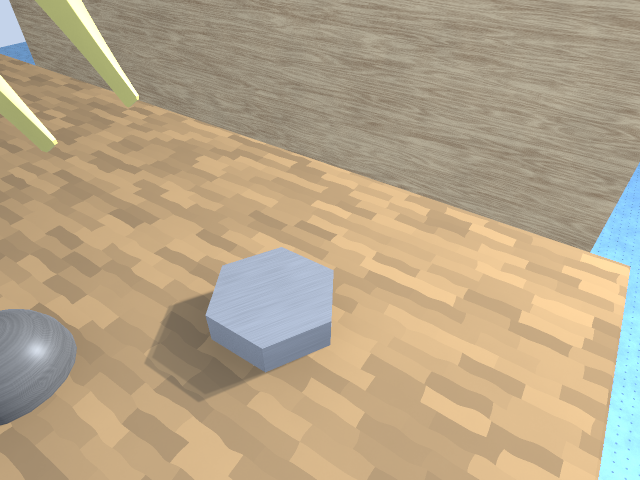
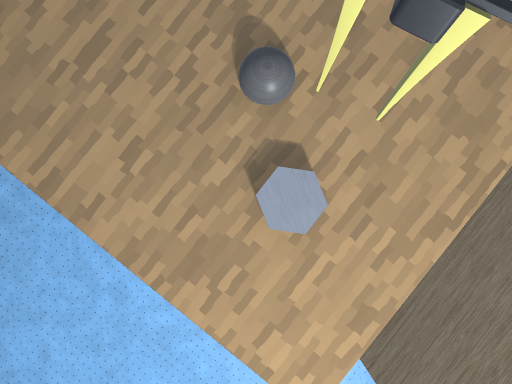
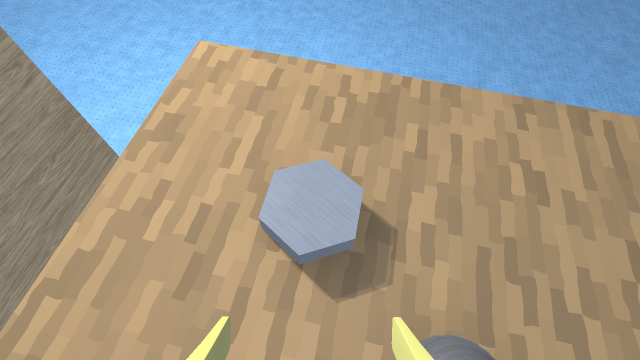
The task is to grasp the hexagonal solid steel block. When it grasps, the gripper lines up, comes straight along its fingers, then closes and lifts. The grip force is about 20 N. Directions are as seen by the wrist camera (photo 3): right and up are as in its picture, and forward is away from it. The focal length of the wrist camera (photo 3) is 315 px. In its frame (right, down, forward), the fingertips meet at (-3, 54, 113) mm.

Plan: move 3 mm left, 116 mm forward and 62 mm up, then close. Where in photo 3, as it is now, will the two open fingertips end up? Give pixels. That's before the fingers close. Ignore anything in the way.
(271, 169) and (351, 170)

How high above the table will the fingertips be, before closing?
49 mm

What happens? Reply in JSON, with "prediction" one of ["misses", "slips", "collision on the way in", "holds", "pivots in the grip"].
{"prediction": "misses"}

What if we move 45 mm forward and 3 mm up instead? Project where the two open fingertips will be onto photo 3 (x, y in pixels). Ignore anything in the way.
(256, 281) and (371, 282)

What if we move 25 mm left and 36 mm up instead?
(160, 231) and (322, 232)
